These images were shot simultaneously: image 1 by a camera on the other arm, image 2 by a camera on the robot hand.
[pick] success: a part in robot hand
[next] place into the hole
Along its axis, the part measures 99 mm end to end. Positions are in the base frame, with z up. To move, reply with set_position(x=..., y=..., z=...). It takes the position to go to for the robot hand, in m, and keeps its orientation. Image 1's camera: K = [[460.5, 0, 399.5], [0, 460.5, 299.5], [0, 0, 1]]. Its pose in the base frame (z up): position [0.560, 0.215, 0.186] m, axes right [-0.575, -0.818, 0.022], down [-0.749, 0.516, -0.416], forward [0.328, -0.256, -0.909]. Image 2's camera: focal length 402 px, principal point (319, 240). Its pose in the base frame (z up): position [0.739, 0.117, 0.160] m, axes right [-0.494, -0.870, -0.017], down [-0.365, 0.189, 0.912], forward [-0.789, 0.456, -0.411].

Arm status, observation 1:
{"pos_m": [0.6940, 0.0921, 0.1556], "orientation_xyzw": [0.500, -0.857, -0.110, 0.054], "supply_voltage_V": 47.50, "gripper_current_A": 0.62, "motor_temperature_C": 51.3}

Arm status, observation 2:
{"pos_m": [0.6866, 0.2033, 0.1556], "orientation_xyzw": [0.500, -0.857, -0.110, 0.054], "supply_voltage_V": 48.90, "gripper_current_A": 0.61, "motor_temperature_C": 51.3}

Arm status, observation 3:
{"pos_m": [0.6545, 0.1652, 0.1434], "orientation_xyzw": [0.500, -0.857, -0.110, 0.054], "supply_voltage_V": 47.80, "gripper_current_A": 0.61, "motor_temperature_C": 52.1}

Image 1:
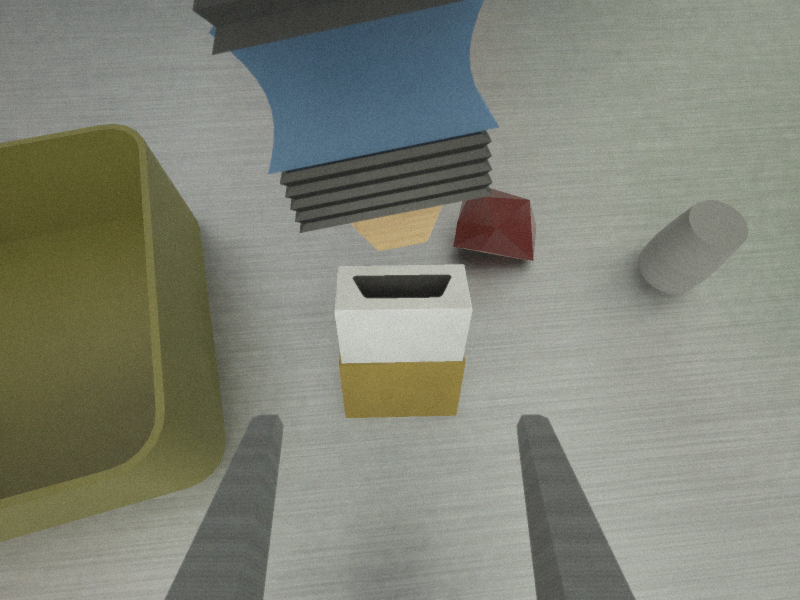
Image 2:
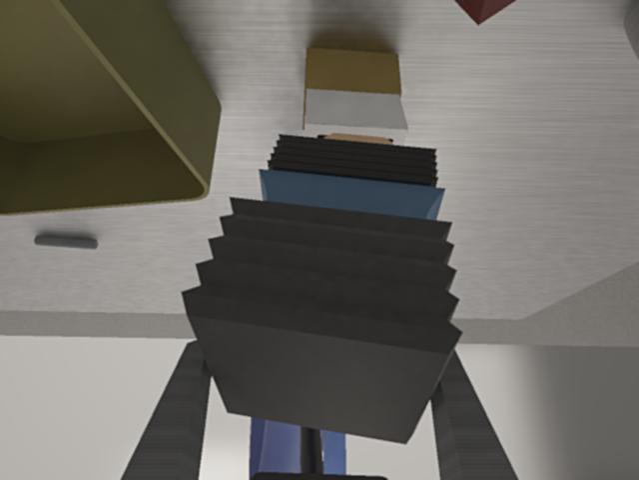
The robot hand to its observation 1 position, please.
set_position(x=0.6940, y=0.0921, z=0.1556)
